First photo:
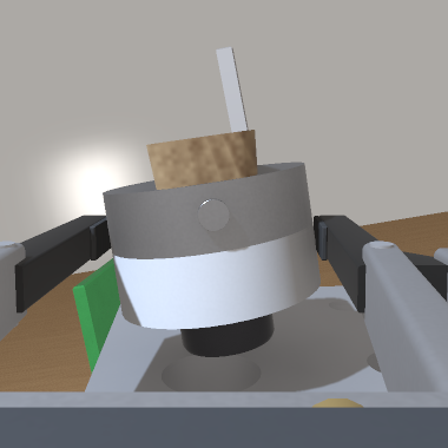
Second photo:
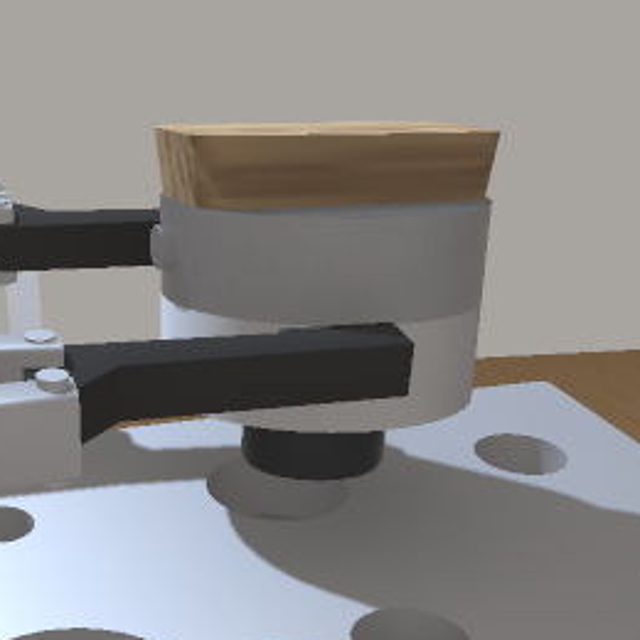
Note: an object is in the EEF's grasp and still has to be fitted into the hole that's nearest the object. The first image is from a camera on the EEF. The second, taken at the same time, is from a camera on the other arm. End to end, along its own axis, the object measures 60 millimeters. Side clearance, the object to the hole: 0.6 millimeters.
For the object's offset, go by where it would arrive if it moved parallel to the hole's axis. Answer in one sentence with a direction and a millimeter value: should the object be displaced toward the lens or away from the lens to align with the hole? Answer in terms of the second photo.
It should be displaced 3.0 mm away from the lens.
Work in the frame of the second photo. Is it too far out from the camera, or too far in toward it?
Too far in toward the camera, 3.0 mm.
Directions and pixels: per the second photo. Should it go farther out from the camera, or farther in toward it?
Farther out from the camera, 3.0 mm.
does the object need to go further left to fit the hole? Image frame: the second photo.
yes
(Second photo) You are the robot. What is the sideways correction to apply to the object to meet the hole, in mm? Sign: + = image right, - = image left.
-6.3 mm
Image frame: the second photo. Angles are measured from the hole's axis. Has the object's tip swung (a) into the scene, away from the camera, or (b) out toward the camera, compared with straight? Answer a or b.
b
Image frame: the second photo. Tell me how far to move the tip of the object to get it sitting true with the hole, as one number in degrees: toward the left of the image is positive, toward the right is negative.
3°
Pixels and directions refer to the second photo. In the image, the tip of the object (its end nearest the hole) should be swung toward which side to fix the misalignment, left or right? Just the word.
left
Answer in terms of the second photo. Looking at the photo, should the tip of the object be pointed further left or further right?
It should be pointed further left.
